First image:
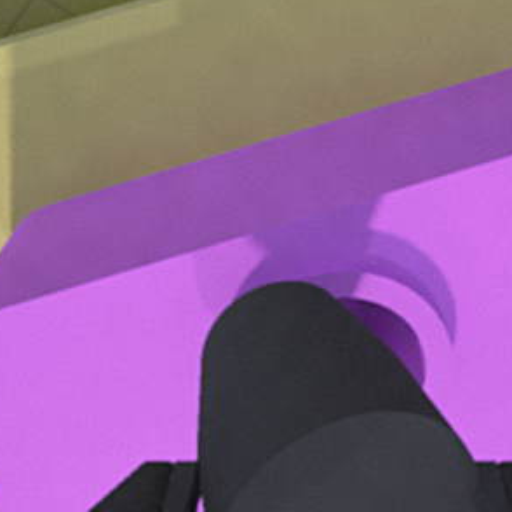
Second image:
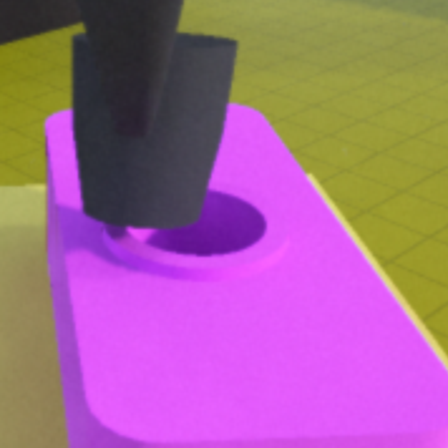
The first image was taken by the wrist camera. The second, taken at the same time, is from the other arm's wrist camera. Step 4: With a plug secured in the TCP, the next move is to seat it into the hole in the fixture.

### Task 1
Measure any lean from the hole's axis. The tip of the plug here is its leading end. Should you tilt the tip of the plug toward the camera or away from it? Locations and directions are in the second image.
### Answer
away
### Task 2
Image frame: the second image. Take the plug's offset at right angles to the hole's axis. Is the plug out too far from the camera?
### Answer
No
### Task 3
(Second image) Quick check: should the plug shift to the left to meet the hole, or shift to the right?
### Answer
It should shift to the right.
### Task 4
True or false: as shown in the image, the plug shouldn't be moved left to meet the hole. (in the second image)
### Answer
True
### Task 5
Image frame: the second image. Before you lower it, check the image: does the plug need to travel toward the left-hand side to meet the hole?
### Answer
No
